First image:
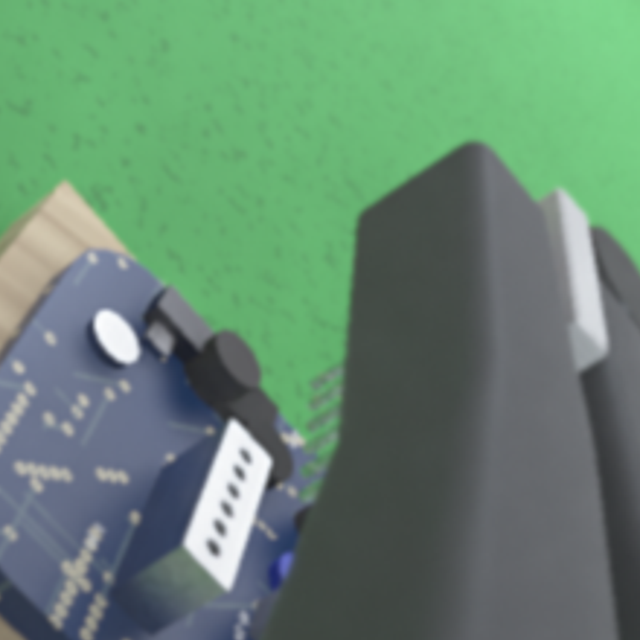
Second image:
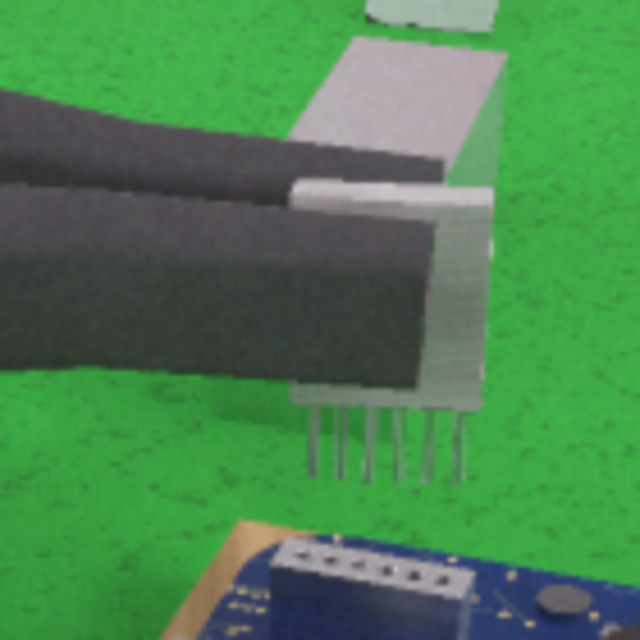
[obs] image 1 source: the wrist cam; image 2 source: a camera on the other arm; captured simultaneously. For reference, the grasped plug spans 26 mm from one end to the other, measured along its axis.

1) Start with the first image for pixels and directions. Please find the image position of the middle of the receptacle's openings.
(230, 499)
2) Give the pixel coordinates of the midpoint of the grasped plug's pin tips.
(307, 438)
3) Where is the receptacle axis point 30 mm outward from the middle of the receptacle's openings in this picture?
(545, 302)
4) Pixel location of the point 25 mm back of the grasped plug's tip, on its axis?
(578, 267)
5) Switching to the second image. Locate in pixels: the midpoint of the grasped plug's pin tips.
(384, 479)
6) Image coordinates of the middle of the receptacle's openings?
(372, 567)
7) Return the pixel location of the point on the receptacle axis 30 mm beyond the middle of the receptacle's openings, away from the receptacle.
(391, 244)
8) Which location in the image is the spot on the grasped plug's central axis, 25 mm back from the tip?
(392, 196)
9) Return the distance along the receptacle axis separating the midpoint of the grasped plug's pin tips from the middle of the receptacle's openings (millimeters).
8.5 mm
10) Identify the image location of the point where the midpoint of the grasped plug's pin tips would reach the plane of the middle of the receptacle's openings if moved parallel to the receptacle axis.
(379, 564)
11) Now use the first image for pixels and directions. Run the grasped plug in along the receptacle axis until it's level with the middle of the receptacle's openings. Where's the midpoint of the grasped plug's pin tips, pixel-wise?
(226, 490)
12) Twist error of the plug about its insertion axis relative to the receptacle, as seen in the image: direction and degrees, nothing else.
counterclockwise 11°
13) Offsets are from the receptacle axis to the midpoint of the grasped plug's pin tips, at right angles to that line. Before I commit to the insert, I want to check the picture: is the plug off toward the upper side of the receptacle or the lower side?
It's off toward the upper side in the picture.
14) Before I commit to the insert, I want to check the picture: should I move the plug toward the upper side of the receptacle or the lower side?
Move it toward the lower side in the picture.
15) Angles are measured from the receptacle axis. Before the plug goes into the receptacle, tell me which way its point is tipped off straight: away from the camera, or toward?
Away
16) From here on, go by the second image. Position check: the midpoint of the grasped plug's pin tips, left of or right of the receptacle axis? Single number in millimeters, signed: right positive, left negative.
0.6
